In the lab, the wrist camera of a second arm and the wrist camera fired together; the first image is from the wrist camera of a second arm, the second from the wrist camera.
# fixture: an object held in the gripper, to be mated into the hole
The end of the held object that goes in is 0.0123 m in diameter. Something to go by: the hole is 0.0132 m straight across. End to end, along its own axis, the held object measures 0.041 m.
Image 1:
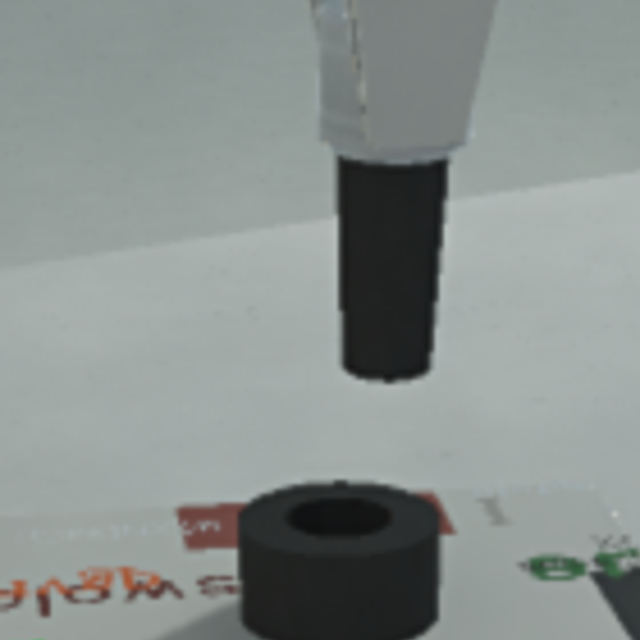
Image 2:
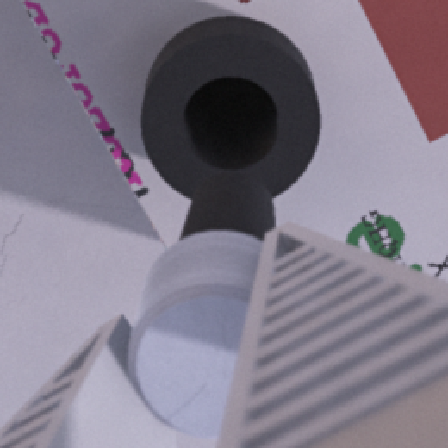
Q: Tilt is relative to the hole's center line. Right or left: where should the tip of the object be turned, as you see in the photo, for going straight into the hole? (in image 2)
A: left

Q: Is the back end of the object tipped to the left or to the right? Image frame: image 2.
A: left

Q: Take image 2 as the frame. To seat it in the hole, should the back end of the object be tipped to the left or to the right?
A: right

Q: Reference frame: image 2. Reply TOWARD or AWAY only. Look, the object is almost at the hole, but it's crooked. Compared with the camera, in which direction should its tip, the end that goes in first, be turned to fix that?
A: AWAY

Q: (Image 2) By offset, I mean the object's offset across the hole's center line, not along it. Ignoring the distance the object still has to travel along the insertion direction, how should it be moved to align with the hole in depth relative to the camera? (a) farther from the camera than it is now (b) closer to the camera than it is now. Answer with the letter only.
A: b
